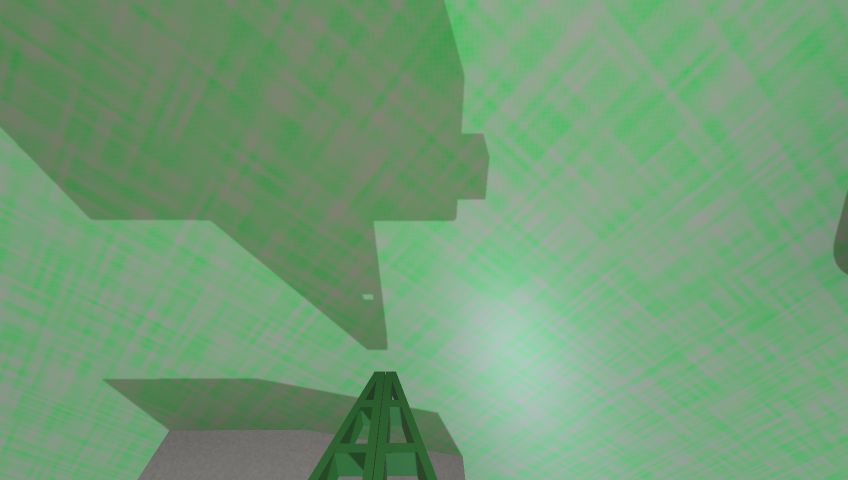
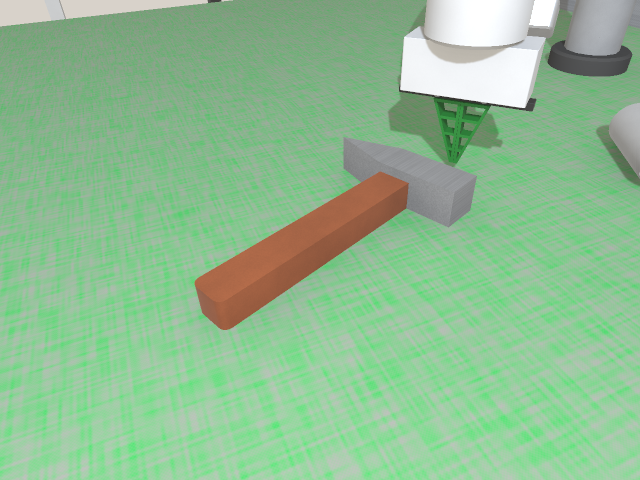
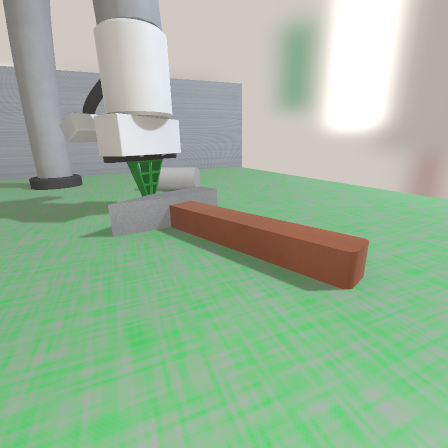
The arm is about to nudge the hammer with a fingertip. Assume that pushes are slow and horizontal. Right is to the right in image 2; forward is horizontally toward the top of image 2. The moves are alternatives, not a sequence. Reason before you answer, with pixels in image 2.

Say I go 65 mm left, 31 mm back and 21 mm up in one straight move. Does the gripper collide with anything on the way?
Path of the gripper's tip: (453, 161) to (379, 158)
Height above the table: 8 mm to 29 mm
After 43 mm, a finger hits the hammer at (404, 149).
Answer: Yes

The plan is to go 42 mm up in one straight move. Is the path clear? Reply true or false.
Path of the gripper's tip: (453, 161) to (461, 112)
Height above the table: 8 mm to 49 mm
Nothing is in the way.
Answer: true

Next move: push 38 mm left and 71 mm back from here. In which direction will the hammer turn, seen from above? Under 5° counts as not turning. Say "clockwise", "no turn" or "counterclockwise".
Center of mass: (402, 184)
Path: (453, 161) to (422, 210)
Looking along the push, its line passes 21 mm left of the center of mass.
Pushing on the left turns it clockwise.
Answer: clockwise

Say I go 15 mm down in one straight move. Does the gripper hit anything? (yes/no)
Path of the gripper's tip: (453, 161) to (451, 177)
Height above the table: 8 mm to -8 mm
After 8 mm, a finger hits the table at (457, 168).
Answer: yes

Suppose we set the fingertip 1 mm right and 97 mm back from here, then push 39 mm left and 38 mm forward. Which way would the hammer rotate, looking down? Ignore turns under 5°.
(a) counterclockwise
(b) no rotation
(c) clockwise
Center of mass: (402, 184)
Path: (490, 231) to (420, 201)
Looking along the push, its line passes 1 mm left of the center of mass.
That leaves almost no lever to turn it.
Answer: b

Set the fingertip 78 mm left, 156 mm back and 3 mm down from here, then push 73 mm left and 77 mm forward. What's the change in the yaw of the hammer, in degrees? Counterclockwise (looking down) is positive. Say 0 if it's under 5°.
Center of mass: (402, 184)
Path: (376, 302) to (260, 225)
Looking along the push, its line passes 97 mm left of the center of mass.
Pushing on the left turns it clockwise.
Answer: -33
